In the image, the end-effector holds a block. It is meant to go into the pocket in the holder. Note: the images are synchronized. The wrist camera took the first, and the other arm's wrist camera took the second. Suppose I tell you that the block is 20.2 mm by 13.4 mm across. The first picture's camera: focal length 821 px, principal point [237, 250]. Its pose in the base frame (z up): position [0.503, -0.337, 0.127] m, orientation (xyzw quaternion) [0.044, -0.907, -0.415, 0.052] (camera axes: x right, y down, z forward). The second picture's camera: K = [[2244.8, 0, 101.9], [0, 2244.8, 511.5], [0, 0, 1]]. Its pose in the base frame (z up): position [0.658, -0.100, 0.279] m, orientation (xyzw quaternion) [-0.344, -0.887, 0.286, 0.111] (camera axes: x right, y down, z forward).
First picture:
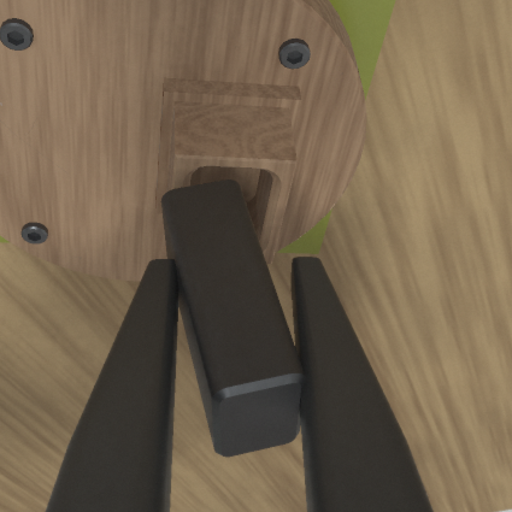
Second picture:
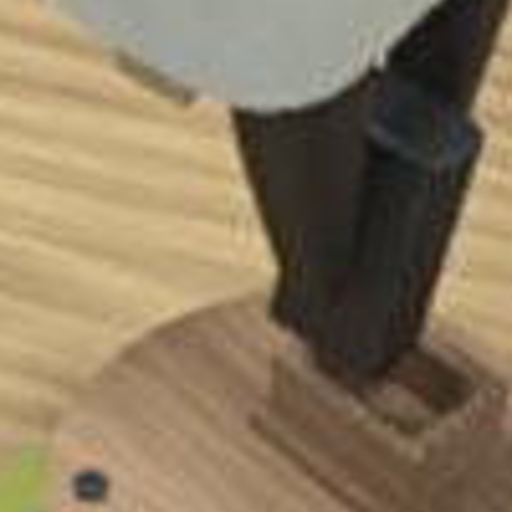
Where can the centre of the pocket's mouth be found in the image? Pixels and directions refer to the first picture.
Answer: [227, 214]

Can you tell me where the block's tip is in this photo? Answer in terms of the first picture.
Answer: [201, 221]

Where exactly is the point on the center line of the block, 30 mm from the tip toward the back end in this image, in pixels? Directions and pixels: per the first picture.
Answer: [243, 365]

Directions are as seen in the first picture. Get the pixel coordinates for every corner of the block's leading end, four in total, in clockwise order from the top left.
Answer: [164, 190], [233, 178], [234, 248], [172, 260]

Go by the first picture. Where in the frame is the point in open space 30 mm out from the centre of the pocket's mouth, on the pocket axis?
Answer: [236, 350]

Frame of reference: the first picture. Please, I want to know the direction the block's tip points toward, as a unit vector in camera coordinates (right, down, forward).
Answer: [-0.24, -0.75, 0.62]

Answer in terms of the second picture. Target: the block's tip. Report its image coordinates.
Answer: [341, 332]

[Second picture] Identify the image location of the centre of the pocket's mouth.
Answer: [391, 366]

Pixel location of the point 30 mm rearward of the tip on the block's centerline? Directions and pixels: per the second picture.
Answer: [388, 169]

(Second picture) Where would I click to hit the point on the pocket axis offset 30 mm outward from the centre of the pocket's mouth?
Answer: [414, 226]

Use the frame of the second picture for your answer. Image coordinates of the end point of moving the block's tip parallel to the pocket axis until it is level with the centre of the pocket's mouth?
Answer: [337, 364]

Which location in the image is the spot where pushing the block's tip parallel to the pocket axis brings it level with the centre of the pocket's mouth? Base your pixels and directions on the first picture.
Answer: [200, 191]

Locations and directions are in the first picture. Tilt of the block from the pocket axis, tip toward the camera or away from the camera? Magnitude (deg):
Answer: Toward, 1 degree

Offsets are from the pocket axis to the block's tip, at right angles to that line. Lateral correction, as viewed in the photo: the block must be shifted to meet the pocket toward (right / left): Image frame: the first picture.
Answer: Right

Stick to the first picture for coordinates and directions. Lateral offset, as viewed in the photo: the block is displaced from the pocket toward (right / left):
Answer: Left

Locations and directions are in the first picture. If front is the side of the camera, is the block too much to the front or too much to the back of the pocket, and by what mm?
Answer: Too much to the front, 6 mm.

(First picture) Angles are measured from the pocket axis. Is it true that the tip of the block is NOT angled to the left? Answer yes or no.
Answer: no

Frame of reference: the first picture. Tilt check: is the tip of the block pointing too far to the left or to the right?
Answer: left

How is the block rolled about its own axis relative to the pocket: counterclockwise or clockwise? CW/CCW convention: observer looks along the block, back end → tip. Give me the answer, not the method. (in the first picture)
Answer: Counterclockwise

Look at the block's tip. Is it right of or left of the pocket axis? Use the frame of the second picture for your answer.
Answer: Left

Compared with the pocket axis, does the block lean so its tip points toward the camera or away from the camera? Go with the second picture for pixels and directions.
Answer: Toward

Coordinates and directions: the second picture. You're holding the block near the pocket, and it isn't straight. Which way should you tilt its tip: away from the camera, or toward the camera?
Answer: away
